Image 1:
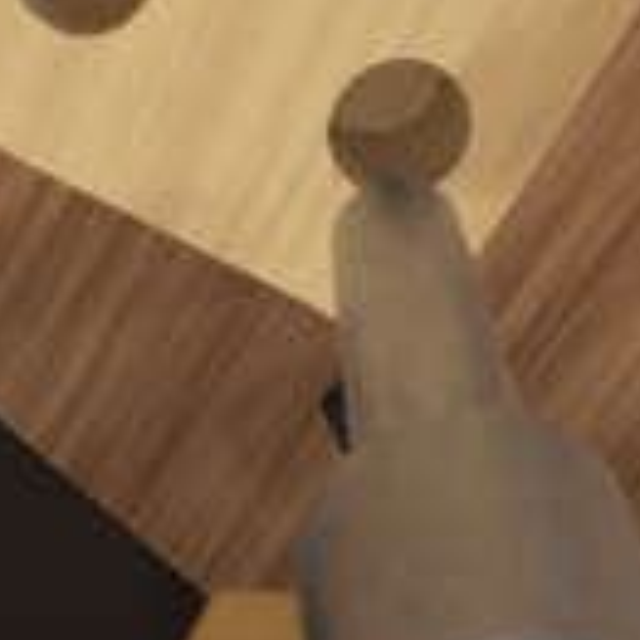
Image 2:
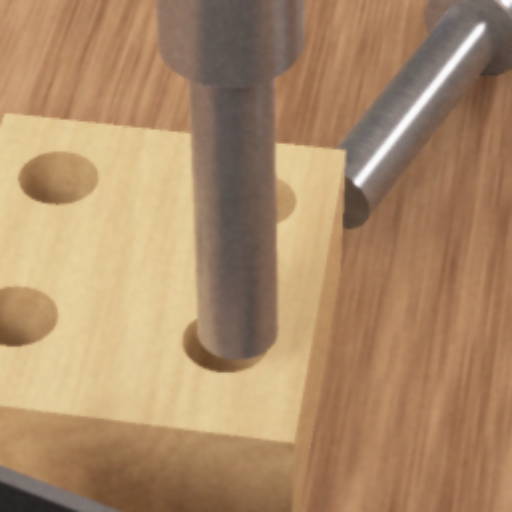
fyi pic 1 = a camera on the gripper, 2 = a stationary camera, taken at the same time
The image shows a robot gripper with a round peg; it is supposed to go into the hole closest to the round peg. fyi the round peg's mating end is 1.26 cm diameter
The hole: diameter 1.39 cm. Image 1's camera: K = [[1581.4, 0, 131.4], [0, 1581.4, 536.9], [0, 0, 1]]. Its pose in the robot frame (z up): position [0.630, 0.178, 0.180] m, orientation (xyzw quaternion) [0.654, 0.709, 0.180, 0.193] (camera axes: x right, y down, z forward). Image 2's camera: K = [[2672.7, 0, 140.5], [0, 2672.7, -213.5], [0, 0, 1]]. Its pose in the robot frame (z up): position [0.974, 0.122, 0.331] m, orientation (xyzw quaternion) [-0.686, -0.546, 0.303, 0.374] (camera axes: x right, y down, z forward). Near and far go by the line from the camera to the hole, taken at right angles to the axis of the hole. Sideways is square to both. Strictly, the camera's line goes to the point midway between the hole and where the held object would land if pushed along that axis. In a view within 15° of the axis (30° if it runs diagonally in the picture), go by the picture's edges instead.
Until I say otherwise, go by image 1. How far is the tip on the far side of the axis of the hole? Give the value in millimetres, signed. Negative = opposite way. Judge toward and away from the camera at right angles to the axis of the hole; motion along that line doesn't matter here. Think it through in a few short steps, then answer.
Image 1: tip at (396, 242), hole at (399, 130)
Image 2: tip at (237, 330), hole at (225, 341)
Let g be the gap along the axis, d the offset away from image 1's camera, and s the offset to the right in image 1
s ≈ -3.6 mm
In image 1 it looks 9.4 mm out along the axis: 0.3 g + 0.95 d + 0.04 s = 9.4
In image 2 it looks 1.7 mm out along the axis: 0.72 g - 0.52 d + 0.46 s = 1.7
Solving: g = 9.7 mm, d = 7.0 mm
Final answer: 7.0
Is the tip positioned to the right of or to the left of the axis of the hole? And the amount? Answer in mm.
3.6 mm left
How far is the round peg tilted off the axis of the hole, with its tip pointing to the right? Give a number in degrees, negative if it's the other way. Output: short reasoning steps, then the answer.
Tip at (396, 242)
50 mm back along its center line: (451, 501)
If it were straight, that would be at (475, 501)
The difference has a component of 22.8 px to the left
At about 15.2 px/mm, that's 22.8 / 15.2 = 1.5 mm
Its back end leans asin(1.5 / 50) = 2° that way, so its tip points to the right
Final answer: 2
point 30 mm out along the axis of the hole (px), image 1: (439, 236)
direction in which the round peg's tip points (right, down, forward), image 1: [0.07, -0.51, 0.86]
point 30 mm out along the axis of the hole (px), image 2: (227, 198)
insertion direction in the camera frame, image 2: [0.01, 0.84, 0.54]
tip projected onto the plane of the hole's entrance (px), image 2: (237, 376)
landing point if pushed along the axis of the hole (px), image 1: (386, 207)
